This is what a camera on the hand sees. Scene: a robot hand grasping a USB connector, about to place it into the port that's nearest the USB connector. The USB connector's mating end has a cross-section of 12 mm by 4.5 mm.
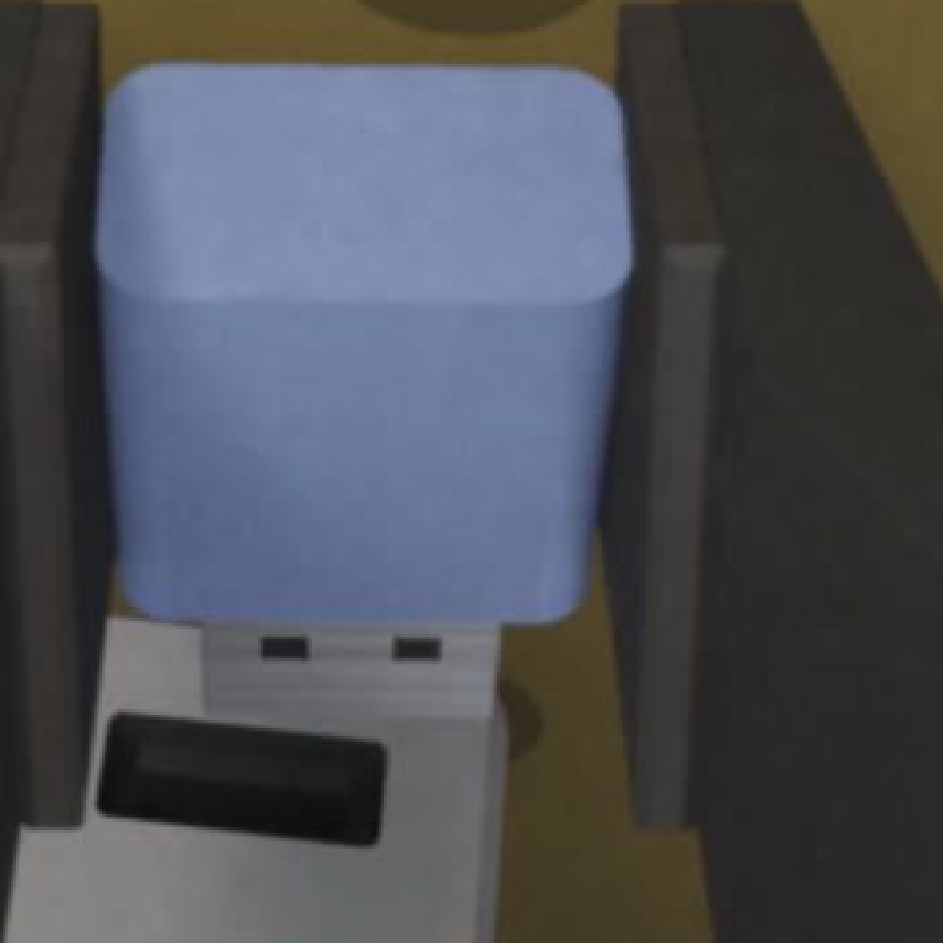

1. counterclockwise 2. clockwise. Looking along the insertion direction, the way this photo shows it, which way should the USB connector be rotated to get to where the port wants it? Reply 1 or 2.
2
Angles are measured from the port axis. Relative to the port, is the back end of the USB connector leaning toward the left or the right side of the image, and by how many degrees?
Toward the left side, 2.7 degrees
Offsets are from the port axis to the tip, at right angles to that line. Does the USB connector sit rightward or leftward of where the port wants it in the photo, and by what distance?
Rightward, 4.1 mm
